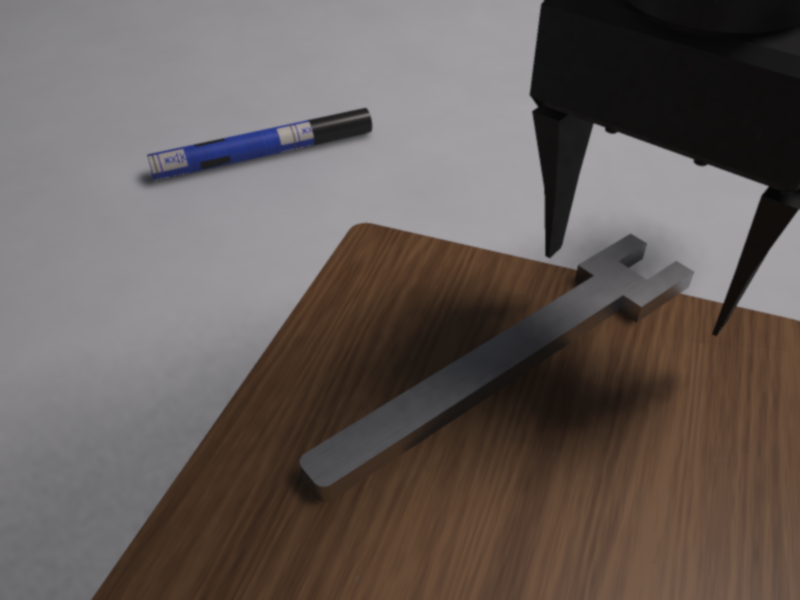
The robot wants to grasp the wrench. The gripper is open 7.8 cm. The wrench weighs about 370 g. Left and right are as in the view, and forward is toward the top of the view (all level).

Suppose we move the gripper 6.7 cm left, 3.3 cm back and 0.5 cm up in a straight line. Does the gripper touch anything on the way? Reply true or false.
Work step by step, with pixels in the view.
Path of the gripper's tip: [631, 288] to [489, 334]
Height above the table: 3.1 cm to 3.6 cm
Nothing is in the way.
Answer: false
